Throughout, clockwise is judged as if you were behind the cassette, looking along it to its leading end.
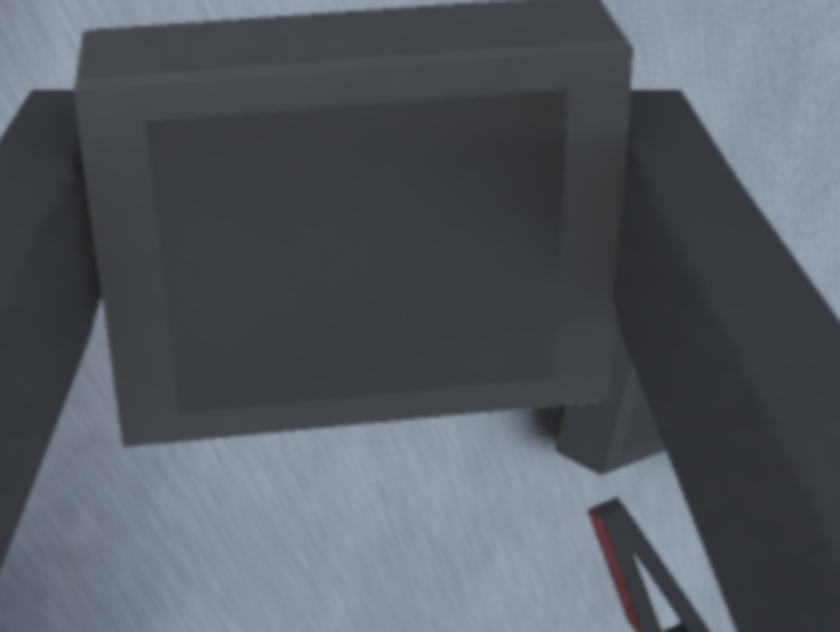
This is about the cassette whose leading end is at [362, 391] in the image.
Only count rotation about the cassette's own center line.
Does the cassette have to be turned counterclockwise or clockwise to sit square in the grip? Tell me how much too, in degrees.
Clockwise, 6.3°
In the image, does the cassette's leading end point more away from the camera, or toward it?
Away
